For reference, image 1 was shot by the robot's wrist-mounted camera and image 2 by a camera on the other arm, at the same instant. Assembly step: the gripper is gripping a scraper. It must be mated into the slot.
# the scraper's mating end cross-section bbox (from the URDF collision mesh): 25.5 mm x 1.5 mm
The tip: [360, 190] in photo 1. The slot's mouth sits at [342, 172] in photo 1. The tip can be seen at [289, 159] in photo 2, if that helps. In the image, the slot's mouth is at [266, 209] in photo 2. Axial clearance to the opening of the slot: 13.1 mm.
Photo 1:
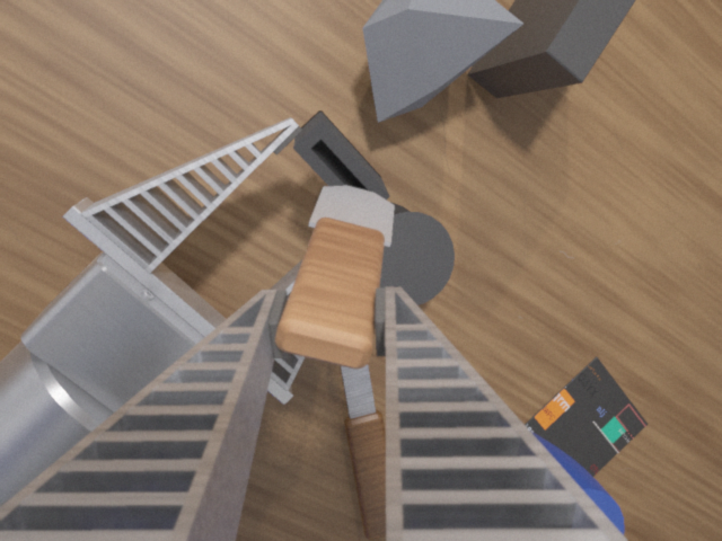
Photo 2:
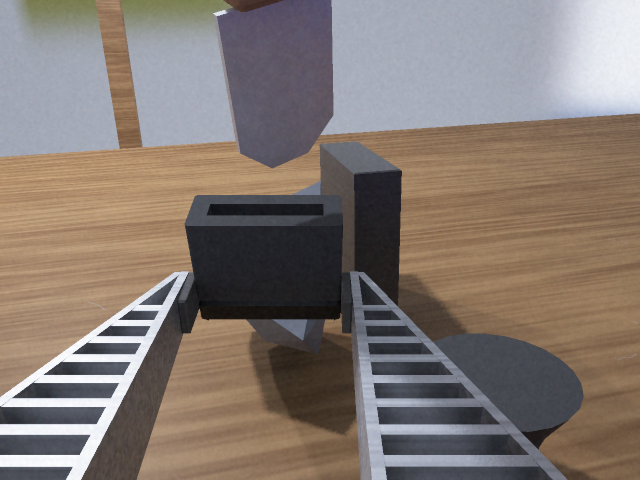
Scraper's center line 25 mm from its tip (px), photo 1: [354, 216]
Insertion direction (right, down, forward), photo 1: [-0.08, -0.38, 0.92]
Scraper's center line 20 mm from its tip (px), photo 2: [282, 85]
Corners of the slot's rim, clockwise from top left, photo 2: [210, 204], [323, 204], [323, 215], [206, 215]
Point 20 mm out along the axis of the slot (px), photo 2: [260, 136]
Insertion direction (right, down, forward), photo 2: [0.00, 0.81, 0.59]
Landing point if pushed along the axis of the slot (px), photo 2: [291, 205]
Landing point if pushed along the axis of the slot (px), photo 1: [357, 181]
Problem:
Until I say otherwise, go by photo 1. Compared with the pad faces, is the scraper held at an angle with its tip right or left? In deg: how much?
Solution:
Right, 3°
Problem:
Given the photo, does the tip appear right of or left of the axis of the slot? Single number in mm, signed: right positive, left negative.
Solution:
+5.7
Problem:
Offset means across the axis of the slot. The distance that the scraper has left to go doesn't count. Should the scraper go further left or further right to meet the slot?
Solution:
left
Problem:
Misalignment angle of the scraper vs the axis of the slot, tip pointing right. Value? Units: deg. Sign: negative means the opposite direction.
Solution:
+9
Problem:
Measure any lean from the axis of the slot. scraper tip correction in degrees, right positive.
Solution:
-9
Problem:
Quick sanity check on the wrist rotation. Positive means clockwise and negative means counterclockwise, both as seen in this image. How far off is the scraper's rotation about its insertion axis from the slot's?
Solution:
-35°
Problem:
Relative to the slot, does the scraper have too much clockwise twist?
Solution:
No.
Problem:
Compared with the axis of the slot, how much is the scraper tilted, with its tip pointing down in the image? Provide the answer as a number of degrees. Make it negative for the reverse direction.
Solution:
-6
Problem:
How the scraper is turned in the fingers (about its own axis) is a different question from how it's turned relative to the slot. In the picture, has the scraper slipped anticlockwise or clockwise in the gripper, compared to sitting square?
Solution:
clockwise
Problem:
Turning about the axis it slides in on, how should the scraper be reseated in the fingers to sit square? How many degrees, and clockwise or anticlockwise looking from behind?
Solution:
16 degrees anticlockwise
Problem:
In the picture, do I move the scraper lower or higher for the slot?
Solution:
Move it higher in the picture.
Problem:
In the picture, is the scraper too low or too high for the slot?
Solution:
It's too low in the picture.
